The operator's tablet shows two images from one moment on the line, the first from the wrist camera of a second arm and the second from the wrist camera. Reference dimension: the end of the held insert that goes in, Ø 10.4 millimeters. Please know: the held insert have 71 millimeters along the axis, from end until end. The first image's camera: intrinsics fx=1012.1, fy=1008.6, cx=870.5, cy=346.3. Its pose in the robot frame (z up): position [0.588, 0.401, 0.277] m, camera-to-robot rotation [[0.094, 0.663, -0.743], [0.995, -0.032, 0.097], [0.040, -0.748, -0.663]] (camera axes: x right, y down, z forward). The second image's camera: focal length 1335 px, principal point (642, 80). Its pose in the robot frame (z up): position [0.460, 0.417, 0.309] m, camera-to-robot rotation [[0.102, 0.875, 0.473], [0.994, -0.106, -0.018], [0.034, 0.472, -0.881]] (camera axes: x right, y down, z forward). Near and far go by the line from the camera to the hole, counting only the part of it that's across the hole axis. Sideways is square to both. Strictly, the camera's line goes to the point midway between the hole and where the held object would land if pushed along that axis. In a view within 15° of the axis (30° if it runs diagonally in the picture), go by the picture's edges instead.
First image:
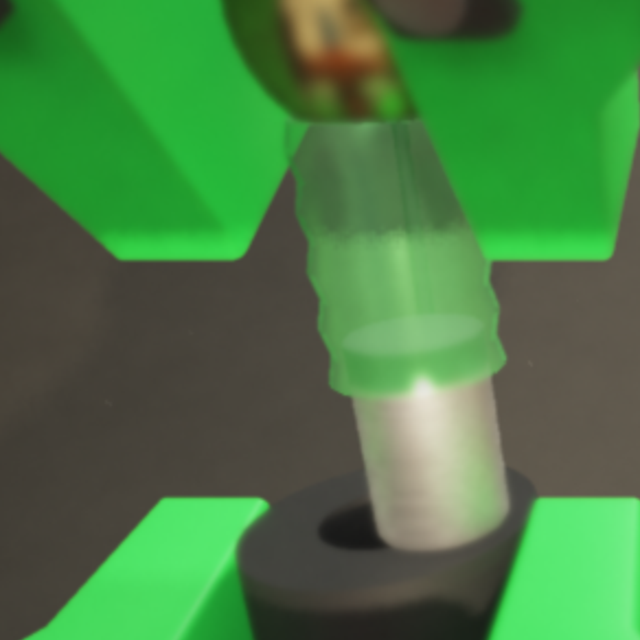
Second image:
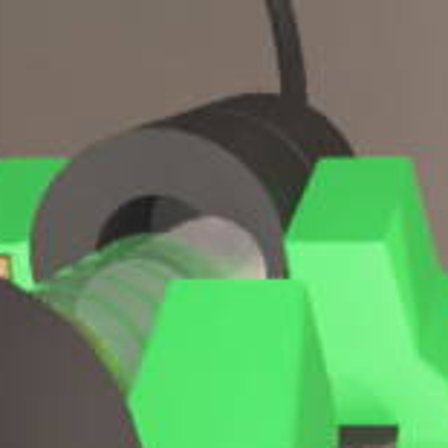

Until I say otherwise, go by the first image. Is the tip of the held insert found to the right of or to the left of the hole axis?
Right

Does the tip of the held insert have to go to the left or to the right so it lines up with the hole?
Left
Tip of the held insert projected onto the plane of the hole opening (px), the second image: (212, 270)
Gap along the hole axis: 0.2 mm
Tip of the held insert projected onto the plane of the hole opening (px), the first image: (445, 523)
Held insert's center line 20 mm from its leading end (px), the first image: (408, 298)
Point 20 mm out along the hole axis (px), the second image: (62, 314)

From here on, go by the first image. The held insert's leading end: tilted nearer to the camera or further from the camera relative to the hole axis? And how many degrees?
0°
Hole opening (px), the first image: (393, 516)

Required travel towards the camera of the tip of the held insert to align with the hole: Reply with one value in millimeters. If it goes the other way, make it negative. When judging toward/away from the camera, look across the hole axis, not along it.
-3.4

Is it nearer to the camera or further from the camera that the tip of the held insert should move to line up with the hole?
Further
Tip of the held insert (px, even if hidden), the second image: (211, 271)
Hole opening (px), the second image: (157, 257)
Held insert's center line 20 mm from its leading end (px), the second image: (124, 334)
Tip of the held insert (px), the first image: (445, 521)
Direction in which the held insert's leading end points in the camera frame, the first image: [0.01, 0.94, 0.33]
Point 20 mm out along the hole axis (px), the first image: (356, 296)
